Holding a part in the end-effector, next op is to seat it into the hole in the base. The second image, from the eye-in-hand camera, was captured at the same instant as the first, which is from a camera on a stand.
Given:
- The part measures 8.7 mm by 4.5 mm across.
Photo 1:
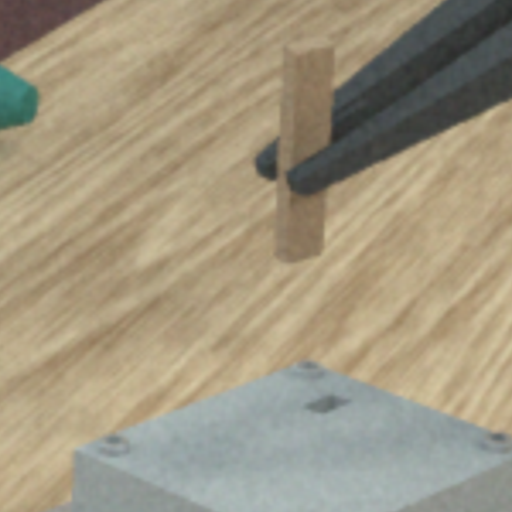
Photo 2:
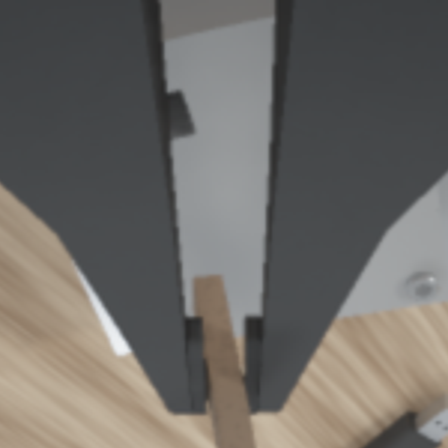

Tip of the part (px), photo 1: (298, 256)
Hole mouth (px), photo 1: (327, 404)
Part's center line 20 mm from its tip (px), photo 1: (303, 160)
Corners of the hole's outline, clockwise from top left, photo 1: (301, 406), (332, 394), (352, 402), (321, 414)
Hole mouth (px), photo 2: (173, 115)
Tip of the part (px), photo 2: (207, 294)
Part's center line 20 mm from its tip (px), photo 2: (225, 389)
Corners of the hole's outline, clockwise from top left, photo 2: (149, 96), (181, 88), (197, 133), (166, 141)
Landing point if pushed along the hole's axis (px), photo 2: (203, 176)
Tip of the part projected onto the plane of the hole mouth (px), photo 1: (285, 424)

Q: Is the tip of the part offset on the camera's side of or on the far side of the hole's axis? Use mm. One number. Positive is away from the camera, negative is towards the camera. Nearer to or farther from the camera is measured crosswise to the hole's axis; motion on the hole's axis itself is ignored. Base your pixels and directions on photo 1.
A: -12

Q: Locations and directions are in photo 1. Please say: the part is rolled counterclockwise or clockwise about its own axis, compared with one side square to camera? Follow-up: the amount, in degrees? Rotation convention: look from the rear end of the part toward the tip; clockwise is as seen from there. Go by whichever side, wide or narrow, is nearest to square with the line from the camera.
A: Hard to tell from this view: somewhere between 5.0 degrees counterclockwise and 41.0 degrees counterclockwise. I'd look again from closer, or from another side.

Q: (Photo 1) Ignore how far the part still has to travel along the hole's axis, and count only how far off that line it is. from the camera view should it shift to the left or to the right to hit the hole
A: to the right

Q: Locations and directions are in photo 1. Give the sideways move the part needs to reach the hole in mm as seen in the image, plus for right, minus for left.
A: +8 mm

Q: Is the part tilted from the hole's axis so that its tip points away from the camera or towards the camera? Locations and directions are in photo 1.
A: Away

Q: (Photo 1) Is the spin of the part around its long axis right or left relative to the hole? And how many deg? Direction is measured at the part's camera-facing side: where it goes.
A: Left, 13.8 degrees

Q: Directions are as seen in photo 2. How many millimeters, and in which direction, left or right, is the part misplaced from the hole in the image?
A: 5 mm, right

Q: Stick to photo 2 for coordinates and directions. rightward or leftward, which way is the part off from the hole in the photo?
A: rightward
